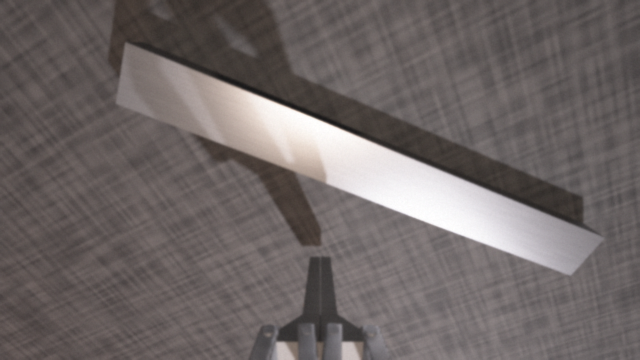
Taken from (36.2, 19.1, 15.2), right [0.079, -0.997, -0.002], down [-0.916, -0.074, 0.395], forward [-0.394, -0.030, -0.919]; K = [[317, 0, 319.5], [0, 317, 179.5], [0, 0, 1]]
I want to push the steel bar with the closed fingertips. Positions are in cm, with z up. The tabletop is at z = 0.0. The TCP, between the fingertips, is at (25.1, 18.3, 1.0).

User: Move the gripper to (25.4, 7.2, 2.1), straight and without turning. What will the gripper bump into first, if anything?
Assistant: Nothing

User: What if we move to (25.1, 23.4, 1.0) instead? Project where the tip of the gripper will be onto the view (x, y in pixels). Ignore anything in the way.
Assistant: (225, 259)
